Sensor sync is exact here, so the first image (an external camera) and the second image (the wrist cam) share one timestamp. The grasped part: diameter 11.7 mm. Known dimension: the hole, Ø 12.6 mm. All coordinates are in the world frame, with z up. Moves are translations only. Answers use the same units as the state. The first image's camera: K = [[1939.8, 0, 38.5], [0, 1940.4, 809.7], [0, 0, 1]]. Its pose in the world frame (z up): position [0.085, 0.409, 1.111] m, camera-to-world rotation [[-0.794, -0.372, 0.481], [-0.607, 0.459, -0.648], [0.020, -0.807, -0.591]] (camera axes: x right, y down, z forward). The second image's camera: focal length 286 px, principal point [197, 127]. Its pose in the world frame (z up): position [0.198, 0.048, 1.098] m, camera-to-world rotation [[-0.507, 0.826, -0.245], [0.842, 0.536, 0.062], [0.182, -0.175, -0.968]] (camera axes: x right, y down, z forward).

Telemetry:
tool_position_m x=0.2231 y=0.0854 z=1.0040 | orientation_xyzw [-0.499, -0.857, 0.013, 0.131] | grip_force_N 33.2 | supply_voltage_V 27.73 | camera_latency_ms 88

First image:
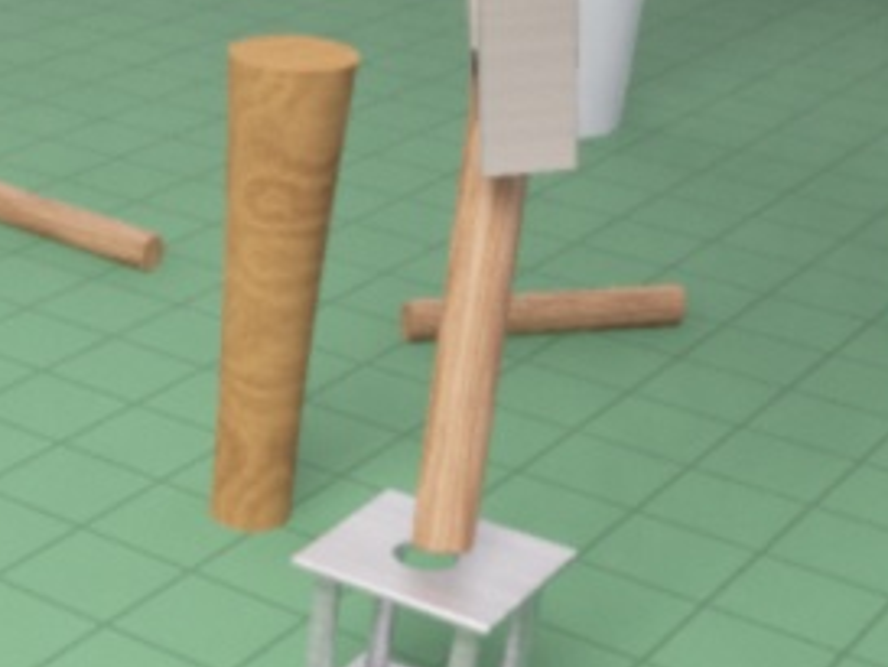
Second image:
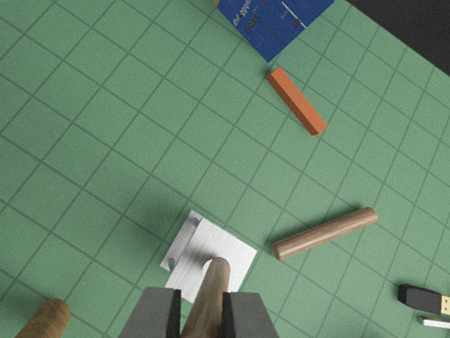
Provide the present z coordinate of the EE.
1.0040
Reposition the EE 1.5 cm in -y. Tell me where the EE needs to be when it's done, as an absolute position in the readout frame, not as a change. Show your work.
Now at x=0.2231 y=0.0854 z=1.0040
Move by x=0.0000 y=-0.0150 z=0.0000
x: 0.2231 + 0.0000 = 0.2231
y: 0.0854 - 0.0150 = 0.0704
z: 1.0040 + 0.0000 = 1.0040
Final answer: x=0.2231 y=0.0704 z=1.0040
